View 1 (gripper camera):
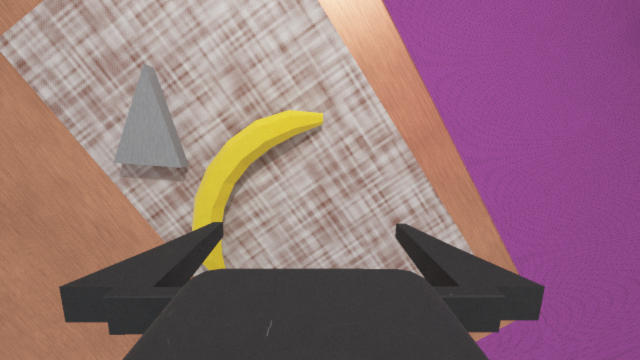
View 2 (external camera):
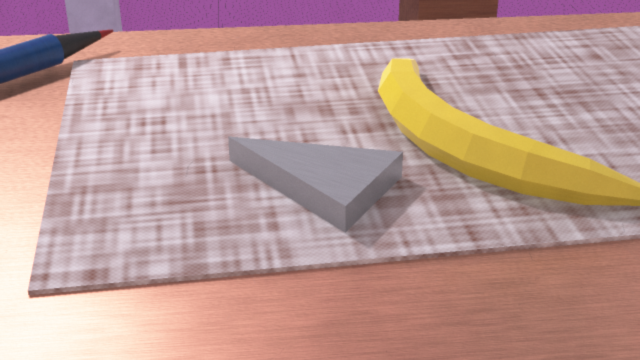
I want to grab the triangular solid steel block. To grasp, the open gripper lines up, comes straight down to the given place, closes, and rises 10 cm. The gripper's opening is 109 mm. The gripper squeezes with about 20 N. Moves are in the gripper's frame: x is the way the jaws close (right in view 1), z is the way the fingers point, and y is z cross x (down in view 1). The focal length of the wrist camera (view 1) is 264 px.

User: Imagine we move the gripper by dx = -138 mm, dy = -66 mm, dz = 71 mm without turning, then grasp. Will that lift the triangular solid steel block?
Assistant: Yes.

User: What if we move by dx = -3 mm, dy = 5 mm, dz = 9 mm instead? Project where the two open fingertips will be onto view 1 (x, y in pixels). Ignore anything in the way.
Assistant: (223, 230) and (386, 231)

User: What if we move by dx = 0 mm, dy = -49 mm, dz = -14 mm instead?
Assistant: (210, 151) and (409, 154)

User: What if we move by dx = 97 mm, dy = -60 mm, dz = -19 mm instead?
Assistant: (392, 134) and (593, 138)

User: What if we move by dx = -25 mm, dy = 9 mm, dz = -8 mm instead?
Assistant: (177, 247) and (358, 248)
